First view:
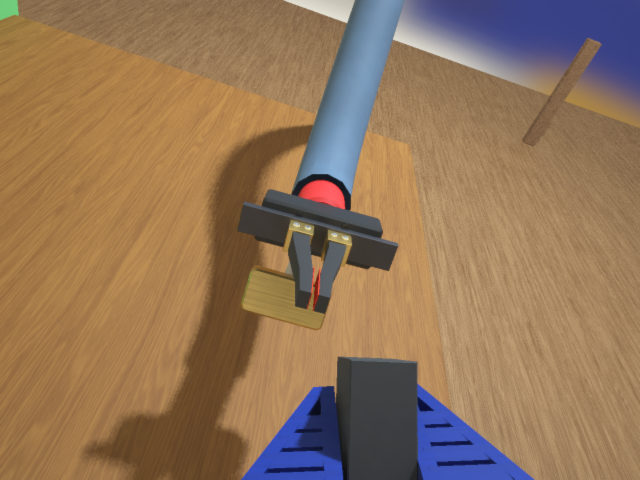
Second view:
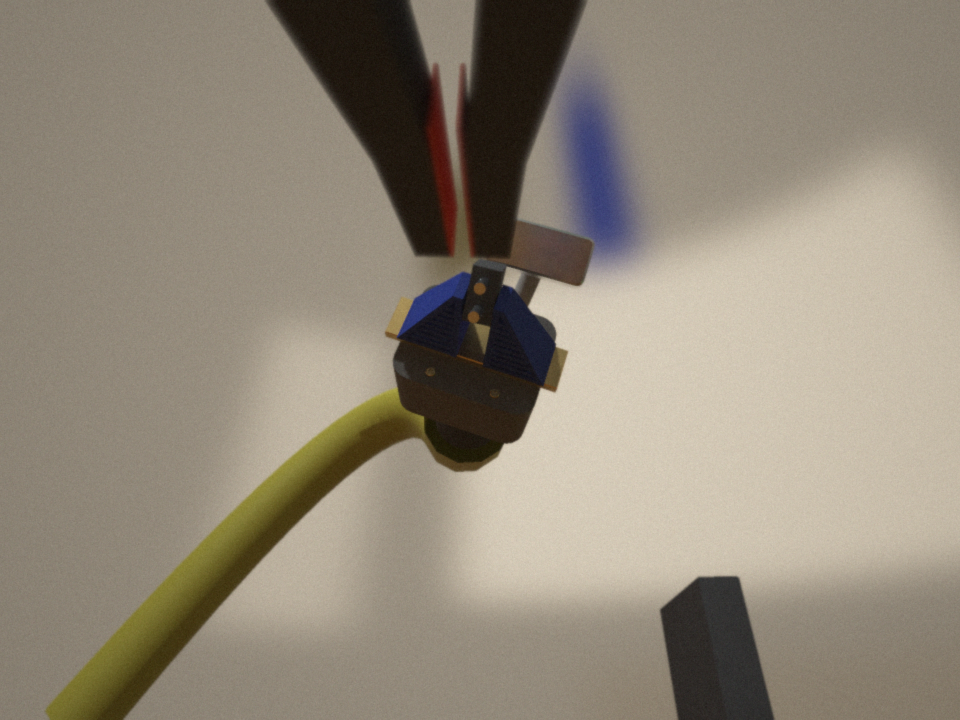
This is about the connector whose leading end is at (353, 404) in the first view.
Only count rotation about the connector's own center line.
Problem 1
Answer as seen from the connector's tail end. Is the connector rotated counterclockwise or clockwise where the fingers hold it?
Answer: Clockwise
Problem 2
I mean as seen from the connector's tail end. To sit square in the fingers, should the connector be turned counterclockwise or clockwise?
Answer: Counterclockwise
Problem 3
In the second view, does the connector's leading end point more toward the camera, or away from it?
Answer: Toward
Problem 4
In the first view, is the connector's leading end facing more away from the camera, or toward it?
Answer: Away
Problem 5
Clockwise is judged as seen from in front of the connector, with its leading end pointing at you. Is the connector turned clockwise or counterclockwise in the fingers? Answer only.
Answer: Counterclockwise
